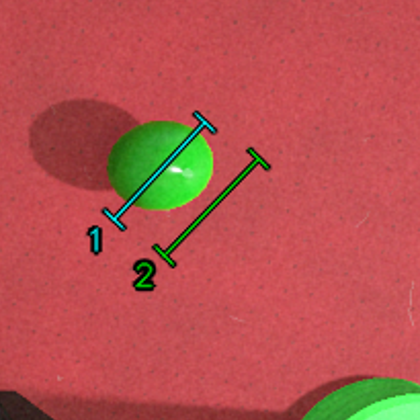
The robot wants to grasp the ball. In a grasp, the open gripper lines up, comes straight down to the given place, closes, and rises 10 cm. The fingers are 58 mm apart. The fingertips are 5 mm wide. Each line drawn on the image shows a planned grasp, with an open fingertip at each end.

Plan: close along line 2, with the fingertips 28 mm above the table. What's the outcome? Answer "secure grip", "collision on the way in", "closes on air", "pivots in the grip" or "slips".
closes on air
